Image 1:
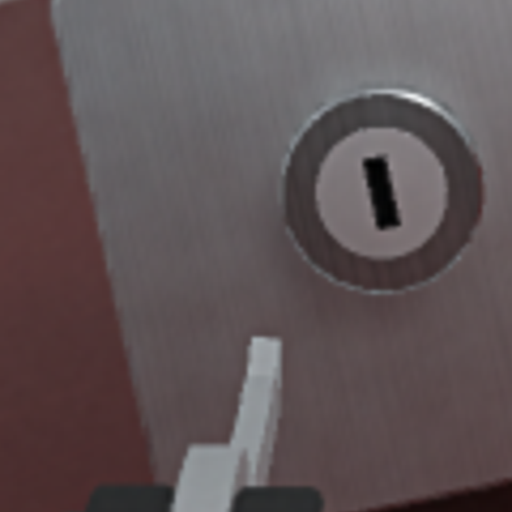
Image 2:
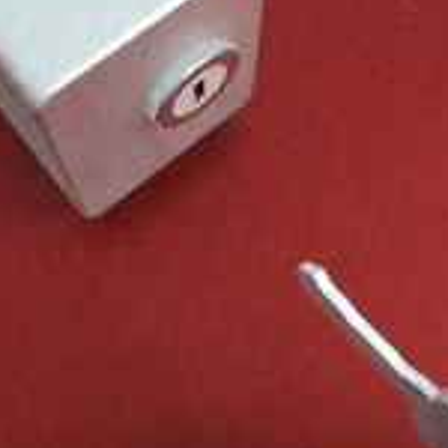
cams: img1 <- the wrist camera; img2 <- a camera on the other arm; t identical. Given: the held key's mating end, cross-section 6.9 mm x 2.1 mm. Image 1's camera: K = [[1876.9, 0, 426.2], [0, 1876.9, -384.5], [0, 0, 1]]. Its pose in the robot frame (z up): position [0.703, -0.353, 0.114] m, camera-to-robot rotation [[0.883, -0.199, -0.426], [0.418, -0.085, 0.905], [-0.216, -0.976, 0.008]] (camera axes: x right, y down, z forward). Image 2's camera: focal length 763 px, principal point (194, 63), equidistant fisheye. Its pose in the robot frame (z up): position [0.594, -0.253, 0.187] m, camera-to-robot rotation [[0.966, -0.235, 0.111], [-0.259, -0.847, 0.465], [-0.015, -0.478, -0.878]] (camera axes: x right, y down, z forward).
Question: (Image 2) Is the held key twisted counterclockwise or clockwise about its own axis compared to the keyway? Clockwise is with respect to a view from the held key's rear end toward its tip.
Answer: Clockwise
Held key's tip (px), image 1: (268, 360)
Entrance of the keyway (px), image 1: (381, 192)
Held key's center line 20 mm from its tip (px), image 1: (243, 474)
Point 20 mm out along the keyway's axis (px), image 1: (373, 261)
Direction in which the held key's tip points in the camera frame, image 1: [0.00, 0.01, 1.00]
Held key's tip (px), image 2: (301, 266)
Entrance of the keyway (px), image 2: (199, 90)
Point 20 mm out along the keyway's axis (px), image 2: (272, 168)
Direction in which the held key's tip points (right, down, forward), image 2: [-0.65, -0.67, 0.37]
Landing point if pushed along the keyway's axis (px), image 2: (165, 117)
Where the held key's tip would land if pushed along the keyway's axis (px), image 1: (303, 216)
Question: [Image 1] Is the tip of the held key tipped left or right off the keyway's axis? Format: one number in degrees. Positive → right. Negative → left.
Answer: -0.5
